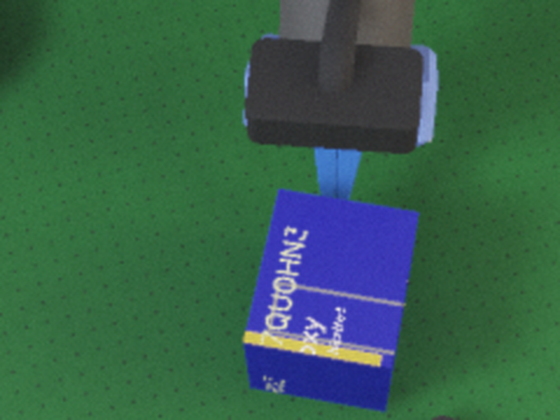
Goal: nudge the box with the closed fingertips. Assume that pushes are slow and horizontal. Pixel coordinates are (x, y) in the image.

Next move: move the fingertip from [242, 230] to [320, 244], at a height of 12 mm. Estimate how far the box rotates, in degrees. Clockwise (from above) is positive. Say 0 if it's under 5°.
19
